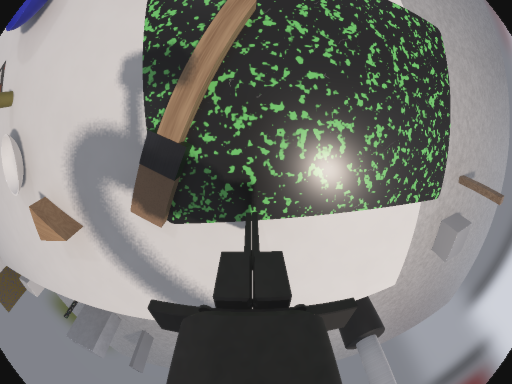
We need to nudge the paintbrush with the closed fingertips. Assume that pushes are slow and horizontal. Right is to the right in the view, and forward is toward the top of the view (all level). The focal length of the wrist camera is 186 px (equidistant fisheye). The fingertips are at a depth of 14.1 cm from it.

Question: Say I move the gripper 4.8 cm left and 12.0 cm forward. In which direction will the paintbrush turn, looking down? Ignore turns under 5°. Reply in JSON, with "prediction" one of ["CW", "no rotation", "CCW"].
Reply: {"prediction": "CCW"}
